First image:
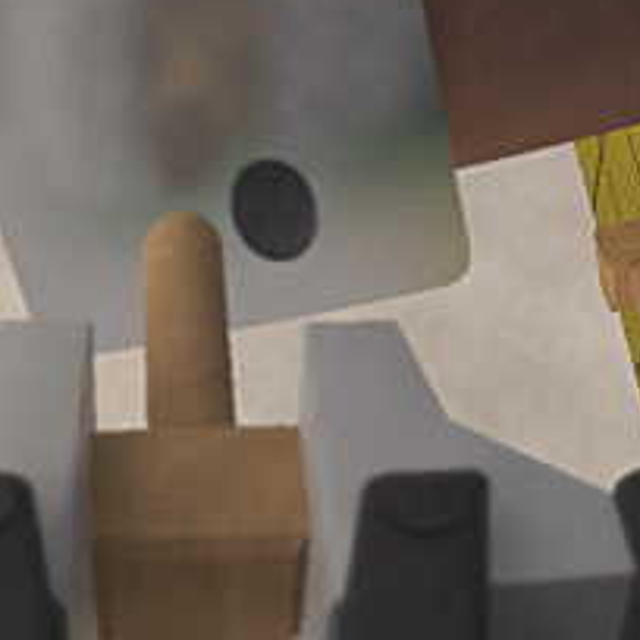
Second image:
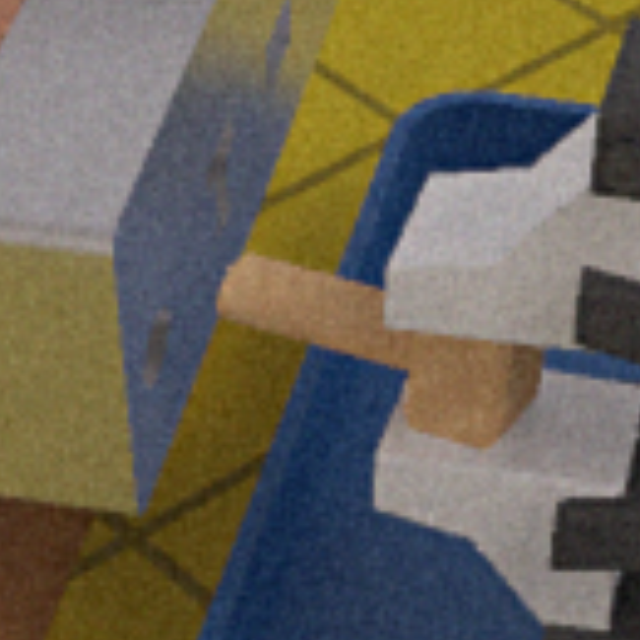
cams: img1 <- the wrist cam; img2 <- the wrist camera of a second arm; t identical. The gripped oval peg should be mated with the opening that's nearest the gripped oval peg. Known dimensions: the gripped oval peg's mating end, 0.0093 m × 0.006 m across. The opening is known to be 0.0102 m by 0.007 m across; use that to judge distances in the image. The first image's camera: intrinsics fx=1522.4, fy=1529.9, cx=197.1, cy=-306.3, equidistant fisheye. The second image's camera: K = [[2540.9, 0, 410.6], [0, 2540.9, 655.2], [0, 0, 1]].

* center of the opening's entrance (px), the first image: (274, 211)
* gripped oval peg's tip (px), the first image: (182, 251)
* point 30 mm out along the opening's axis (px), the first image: (291, 458)
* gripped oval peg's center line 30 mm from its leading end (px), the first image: (200, 589)
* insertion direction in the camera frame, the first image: [0.01, -0.23, 0.97]
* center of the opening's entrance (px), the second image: (156, 346)
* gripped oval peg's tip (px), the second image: (236, 285)
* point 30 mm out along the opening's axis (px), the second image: (448, 384)
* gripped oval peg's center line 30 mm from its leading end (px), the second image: (516, 363)
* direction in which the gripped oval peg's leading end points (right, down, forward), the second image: [-0.92, -0.29, 0.26]
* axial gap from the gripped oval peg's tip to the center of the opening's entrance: 7.8 mm
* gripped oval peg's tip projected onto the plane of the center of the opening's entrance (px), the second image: (160, 275)
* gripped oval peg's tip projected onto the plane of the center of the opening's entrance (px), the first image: (184, 197)
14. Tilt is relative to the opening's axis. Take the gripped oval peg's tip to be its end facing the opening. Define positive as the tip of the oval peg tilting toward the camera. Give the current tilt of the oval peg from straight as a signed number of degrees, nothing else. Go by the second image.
-10
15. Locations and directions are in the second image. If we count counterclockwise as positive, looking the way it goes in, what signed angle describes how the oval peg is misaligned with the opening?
-13°
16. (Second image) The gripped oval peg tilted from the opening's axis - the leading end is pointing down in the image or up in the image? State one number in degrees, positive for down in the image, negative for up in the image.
-8
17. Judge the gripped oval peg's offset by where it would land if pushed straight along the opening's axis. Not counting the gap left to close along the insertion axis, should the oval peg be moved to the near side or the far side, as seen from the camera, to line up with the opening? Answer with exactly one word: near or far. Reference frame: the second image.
far
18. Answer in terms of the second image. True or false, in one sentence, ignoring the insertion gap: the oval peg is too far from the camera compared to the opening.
False, it is not too far from the camera.
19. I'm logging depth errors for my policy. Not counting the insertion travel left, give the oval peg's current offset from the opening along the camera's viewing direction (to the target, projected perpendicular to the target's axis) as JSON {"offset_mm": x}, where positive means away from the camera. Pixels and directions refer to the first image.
{"offset_mm": -1.6}
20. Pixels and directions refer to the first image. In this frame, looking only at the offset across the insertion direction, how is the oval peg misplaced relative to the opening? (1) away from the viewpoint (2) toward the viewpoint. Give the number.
2
